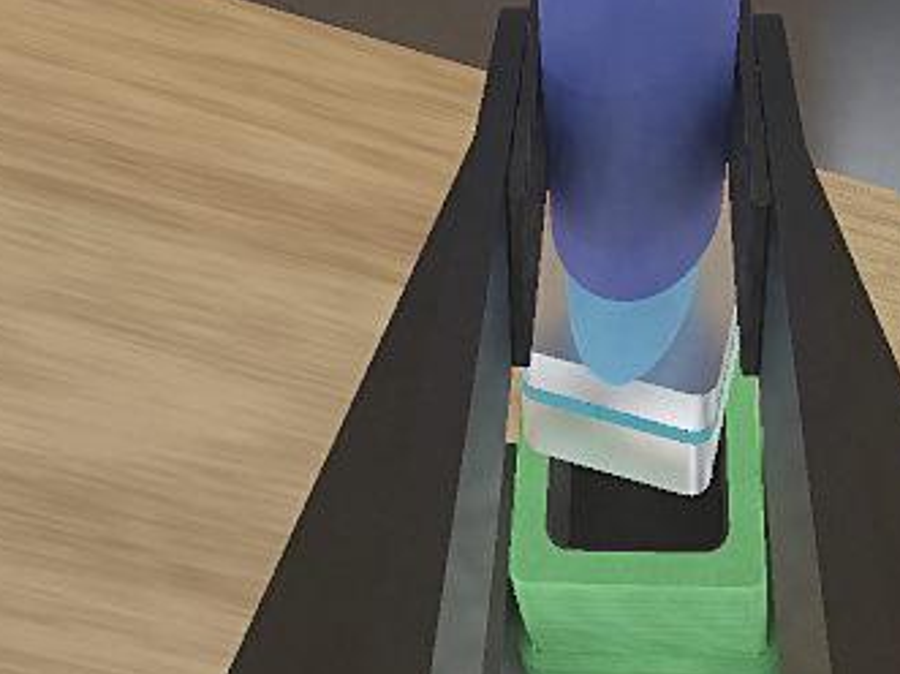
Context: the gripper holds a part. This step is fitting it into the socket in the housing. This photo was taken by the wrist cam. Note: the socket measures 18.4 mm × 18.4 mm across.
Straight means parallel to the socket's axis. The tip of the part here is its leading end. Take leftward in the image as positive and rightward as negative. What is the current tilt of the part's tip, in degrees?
4°
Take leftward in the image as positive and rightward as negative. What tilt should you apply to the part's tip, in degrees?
-4°
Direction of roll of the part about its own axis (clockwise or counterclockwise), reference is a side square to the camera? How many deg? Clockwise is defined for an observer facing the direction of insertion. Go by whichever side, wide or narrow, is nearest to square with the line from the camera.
Clockwise, 13 deg
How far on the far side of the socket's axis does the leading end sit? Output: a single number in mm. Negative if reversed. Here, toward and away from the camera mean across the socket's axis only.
-3.1
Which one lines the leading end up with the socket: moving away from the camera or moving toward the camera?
Away
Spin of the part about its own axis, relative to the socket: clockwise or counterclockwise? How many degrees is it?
Clockwise, 13 deg
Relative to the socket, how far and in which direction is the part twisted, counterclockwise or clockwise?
It's twisted 13° clockwise.
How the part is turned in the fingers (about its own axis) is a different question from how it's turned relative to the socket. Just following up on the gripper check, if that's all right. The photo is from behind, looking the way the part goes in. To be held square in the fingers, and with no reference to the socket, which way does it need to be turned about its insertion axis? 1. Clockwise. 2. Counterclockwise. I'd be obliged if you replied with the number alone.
2
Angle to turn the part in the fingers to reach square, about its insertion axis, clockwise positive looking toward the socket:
-13°
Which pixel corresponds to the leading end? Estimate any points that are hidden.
[634, 388]
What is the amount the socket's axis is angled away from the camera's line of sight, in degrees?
24 deg
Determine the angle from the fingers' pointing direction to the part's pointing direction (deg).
75 deg
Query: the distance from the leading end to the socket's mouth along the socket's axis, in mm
21.7 mm
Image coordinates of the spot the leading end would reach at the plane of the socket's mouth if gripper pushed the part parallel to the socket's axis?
[648, 485]
